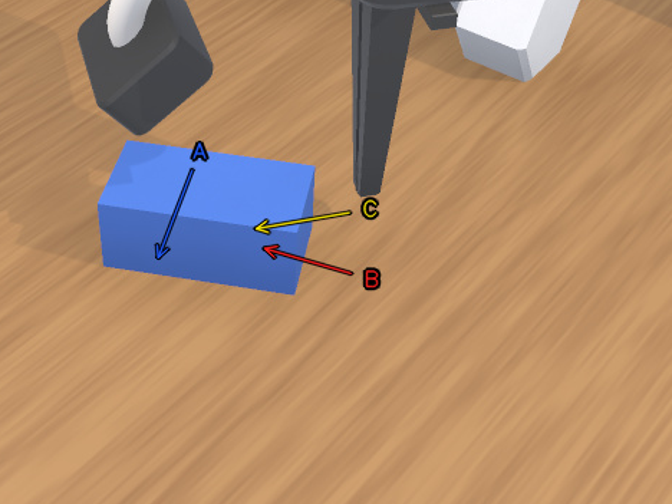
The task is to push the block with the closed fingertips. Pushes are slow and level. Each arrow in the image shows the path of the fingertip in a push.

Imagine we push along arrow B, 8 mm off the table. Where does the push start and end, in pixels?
From (351, 273) to (265, 248)

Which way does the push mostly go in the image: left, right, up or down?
left

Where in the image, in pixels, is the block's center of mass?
(209, 216)

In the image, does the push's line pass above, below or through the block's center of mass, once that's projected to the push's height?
Through it

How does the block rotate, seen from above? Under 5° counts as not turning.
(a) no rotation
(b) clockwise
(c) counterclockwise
a
